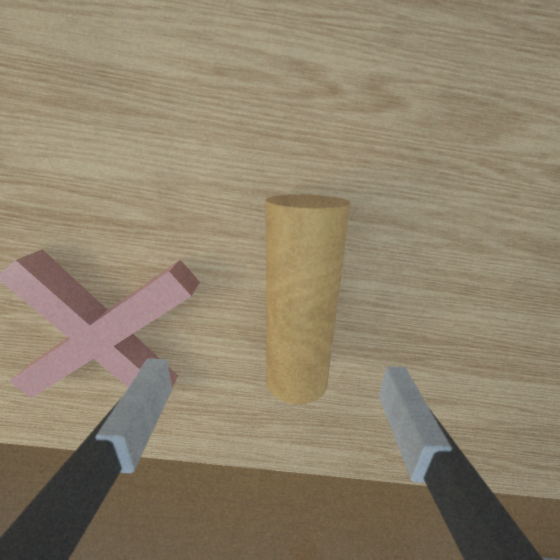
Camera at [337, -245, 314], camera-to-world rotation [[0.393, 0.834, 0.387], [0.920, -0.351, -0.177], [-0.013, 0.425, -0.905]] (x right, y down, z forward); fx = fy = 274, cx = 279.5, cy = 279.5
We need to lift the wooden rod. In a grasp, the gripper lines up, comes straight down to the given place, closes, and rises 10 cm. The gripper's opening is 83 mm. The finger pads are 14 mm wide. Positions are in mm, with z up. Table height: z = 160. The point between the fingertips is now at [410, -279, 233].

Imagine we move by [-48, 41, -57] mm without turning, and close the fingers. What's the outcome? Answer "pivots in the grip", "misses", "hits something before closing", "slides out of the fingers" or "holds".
holds

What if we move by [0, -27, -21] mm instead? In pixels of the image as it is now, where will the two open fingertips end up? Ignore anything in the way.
[138, 358] and [312, 364]

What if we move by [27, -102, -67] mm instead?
[105, 373] and [220, 377]

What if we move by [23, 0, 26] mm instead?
[178, 479] and [423, 487]

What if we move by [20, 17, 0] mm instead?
[233, 397] and [435, 403]

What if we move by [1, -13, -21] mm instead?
[165, 352] and [342, 357]

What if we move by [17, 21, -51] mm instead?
[251, 319] and [396, 324]

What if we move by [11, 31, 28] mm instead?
[244, 439] and [524, 448]

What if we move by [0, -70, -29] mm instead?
[78, 373] and [234, 378]
